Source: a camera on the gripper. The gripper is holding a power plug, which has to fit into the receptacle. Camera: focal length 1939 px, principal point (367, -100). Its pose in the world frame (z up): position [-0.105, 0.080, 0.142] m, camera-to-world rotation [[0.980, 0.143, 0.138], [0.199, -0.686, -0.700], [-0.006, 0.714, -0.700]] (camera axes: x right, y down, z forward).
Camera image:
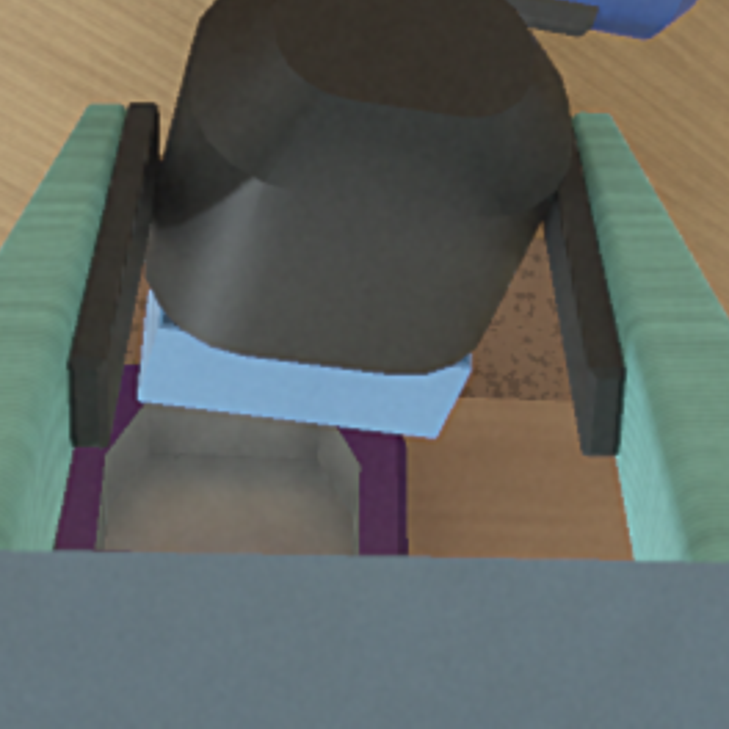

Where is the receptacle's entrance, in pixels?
(232, 475)

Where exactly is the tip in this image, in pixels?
(291, 336)

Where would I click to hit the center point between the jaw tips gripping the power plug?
(348, 141)

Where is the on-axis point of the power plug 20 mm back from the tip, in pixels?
(347, 186)

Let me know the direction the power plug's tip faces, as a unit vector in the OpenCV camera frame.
[-0.23, 0.69, 0.69]

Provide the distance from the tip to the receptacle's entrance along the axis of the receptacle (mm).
33.9

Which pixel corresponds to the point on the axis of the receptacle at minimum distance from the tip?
(239, 270)

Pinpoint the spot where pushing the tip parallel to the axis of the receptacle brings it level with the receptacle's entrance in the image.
(276, 537)

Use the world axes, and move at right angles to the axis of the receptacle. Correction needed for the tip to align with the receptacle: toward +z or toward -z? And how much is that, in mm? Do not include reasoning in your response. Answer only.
5.9 mm -z

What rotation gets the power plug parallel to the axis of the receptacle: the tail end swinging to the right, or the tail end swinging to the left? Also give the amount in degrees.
9° left

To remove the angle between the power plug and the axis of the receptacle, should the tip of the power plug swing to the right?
Yes

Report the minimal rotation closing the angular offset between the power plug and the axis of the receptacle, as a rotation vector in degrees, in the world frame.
[1, 0, 9]

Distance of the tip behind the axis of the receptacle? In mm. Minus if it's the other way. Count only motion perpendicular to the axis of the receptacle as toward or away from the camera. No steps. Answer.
-5.9

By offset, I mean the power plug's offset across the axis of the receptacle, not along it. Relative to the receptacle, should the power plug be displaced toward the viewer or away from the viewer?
Away from the viewer

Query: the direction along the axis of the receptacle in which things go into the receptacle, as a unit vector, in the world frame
[0.13, -0.99, 0.00]

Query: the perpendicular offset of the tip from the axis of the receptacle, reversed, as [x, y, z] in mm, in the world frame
[-4.3, -0.6, -5.9]

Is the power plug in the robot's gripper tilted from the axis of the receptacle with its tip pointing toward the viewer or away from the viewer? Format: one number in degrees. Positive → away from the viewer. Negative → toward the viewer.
-1

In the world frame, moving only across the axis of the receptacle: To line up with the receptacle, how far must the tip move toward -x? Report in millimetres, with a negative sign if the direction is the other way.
4.3
